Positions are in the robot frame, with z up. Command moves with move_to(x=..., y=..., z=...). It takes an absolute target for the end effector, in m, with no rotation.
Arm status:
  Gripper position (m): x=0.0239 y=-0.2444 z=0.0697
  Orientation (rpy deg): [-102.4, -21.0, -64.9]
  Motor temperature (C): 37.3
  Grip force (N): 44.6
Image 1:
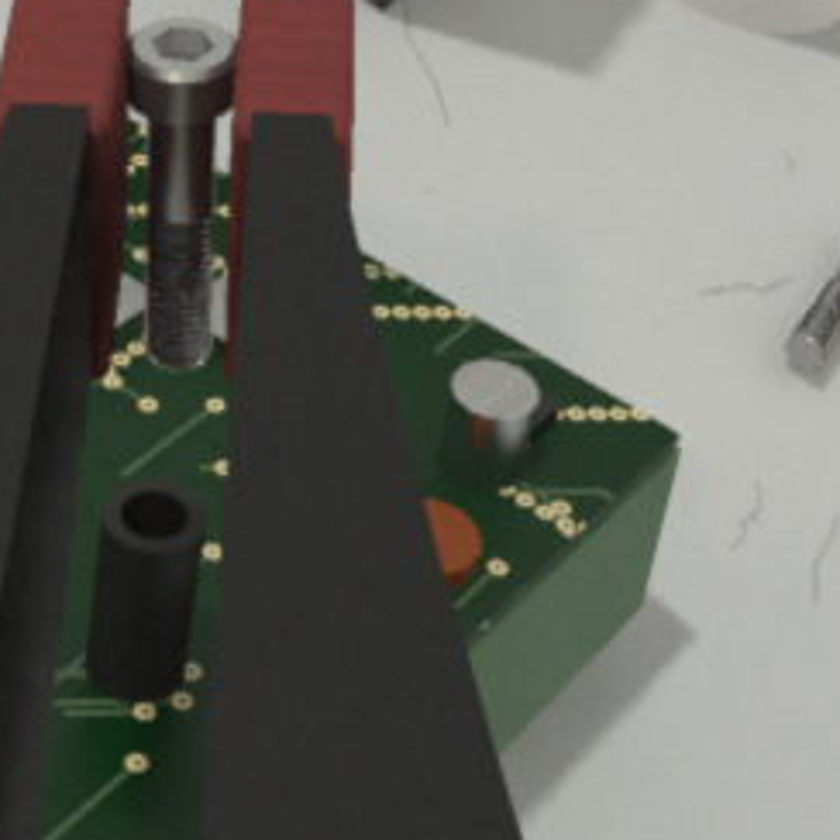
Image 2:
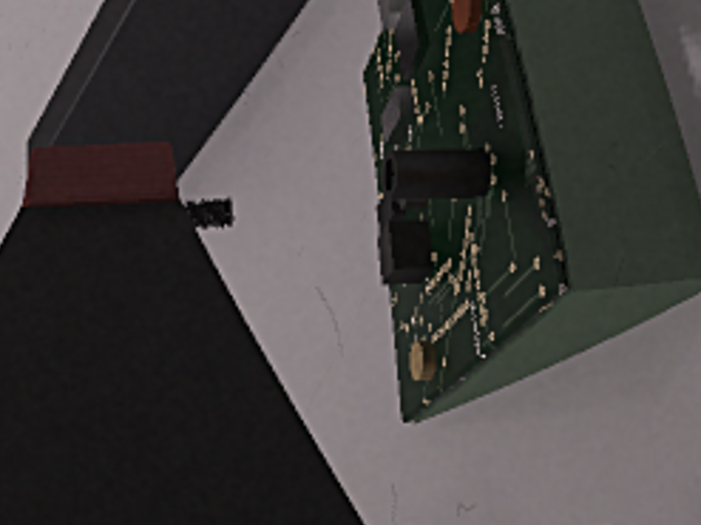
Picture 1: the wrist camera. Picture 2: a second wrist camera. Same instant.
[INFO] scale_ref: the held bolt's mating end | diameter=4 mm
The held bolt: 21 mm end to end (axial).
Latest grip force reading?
44.6 N
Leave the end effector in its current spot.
move_to(x=0.0239, y=-0.2444, z=0.0697)
